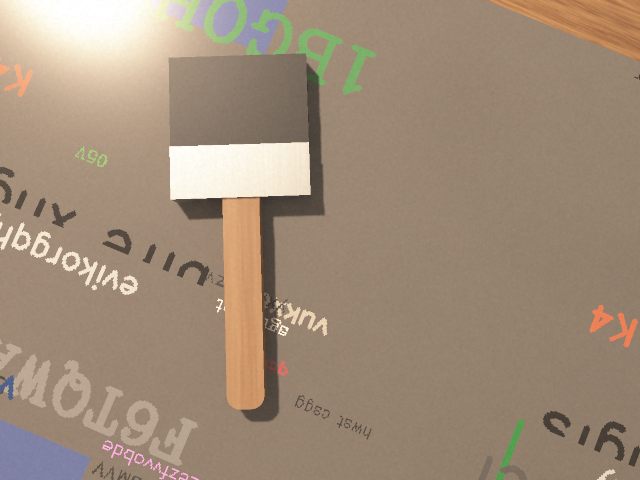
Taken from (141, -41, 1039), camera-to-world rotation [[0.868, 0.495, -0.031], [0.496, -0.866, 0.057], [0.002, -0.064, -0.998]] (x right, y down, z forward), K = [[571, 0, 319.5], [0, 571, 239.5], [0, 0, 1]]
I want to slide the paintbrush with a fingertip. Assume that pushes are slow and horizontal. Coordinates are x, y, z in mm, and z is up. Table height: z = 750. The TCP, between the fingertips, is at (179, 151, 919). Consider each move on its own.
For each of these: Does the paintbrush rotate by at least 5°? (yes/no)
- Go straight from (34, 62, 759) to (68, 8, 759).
no
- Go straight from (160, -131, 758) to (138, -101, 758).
no
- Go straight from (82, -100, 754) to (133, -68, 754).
yes
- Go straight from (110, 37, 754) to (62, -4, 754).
yes
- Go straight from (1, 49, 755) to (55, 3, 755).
no
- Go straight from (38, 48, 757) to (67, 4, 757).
no
